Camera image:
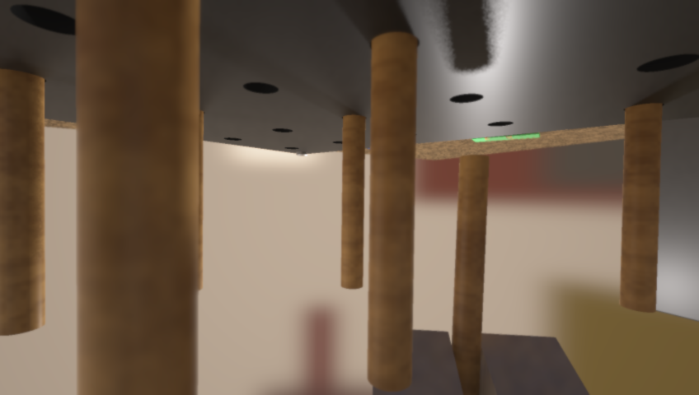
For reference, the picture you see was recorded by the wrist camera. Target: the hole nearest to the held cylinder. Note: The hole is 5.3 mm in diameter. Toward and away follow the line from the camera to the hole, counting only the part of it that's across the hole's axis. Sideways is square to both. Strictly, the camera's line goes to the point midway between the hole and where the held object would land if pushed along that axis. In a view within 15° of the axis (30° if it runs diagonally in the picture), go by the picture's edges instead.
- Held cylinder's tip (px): [474, 156]
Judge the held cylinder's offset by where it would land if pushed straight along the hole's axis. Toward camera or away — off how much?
3.2 mm away from the camera.
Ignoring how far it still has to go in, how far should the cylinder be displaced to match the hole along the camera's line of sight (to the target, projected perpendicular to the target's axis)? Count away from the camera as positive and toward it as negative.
-3.2 mm
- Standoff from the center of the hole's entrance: 0.0093 m
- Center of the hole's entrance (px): [466, 98]
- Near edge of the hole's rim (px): [466, 93]
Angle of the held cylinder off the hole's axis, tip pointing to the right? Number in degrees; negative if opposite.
1
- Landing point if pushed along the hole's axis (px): [475, 102]
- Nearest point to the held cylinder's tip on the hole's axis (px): [465, 154]
